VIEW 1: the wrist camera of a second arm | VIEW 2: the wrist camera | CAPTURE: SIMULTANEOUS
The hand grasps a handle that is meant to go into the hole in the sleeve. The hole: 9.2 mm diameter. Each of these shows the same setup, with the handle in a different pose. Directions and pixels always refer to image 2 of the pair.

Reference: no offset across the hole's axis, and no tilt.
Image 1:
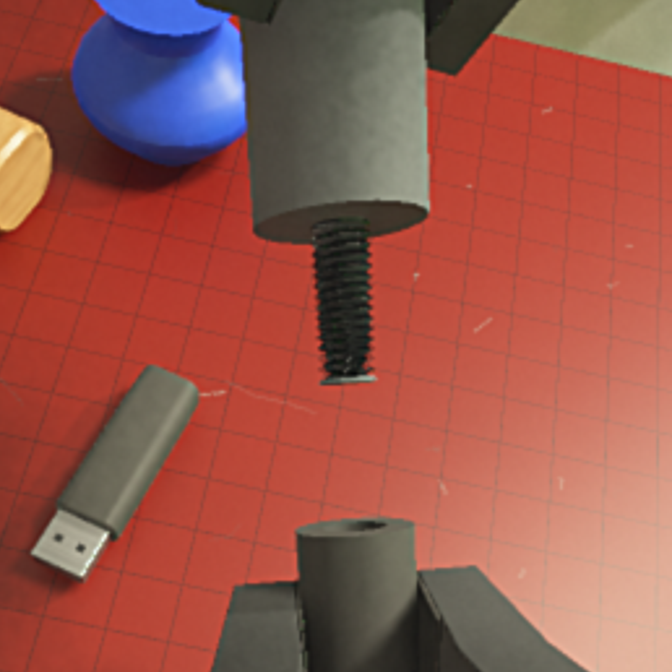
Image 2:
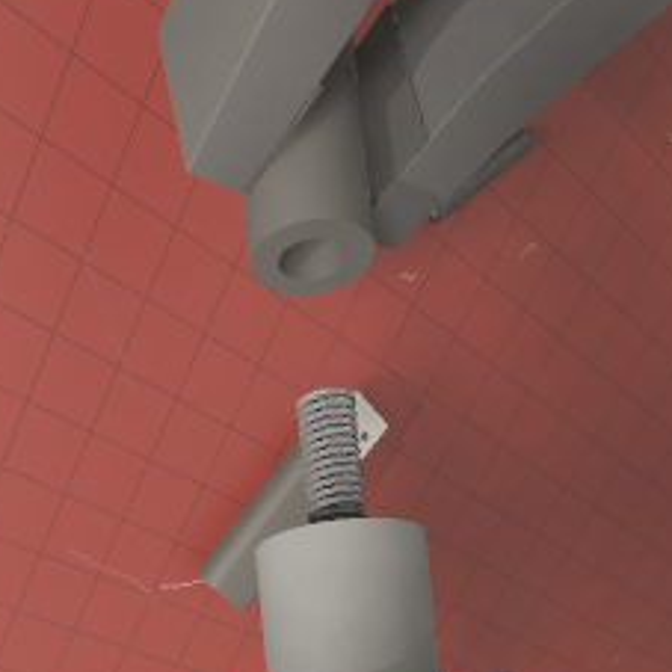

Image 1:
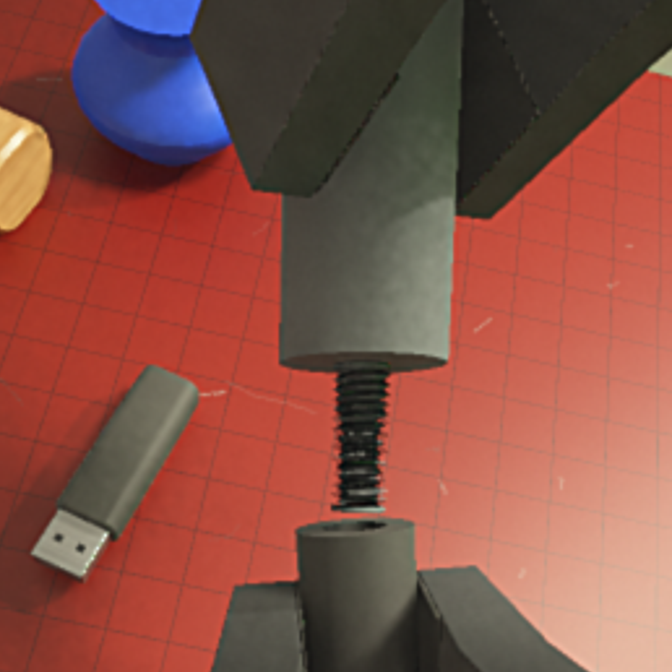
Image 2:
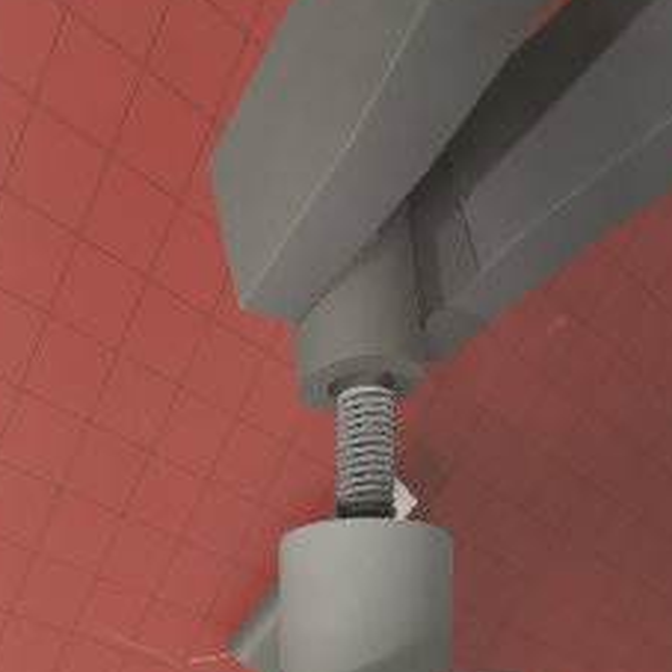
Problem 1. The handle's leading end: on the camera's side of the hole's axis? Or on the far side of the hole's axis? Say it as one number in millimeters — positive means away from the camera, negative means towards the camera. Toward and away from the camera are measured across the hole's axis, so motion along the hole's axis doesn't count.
-1.3
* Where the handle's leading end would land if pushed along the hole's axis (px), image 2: (365, 381)
